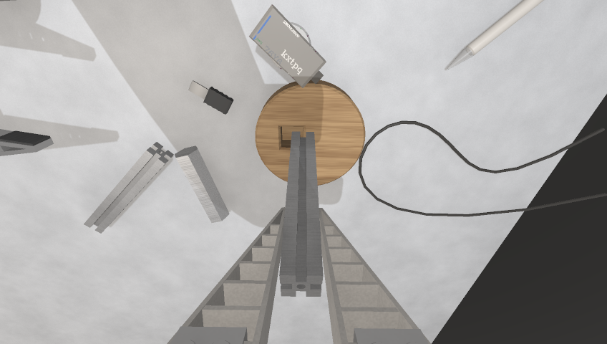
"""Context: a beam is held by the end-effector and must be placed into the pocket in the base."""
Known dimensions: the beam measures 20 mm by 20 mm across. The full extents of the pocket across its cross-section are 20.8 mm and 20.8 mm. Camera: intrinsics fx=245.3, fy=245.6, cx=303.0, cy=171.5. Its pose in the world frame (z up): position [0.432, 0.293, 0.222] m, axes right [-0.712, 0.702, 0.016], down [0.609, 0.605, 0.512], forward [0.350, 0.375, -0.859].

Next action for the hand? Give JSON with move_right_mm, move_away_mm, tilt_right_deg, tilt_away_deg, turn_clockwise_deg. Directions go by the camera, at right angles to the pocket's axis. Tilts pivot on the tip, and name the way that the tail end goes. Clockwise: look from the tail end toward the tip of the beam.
{"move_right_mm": -10.1, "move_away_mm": -1.8, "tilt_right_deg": 1, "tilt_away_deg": -7, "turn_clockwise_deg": 0}
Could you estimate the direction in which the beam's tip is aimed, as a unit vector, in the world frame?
[-0.10, -0.07, -0.99]
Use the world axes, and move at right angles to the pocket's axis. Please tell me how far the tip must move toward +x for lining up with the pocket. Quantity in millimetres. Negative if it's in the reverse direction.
5.7
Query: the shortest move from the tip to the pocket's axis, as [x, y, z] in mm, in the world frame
[5.7, -8.5, 0.0]
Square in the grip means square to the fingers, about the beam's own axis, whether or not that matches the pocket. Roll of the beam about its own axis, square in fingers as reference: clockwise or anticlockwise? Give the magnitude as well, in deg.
0°
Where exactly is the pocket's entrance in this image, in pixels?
[292, 138]
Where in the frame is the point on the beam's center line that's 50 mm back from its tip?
[302, 175]
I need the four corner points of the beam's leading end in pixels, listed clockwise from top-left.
[291, 131], [314, 131], [313, 150], [292, 150]
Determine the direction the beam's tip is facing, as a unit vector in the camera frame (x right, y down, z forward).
[0.00, -0.61, 0.79]
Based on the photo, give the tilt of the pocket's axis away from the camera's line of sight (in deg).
23°
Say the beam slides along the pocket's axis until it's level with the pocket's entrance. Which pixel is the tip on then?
[302, 140]
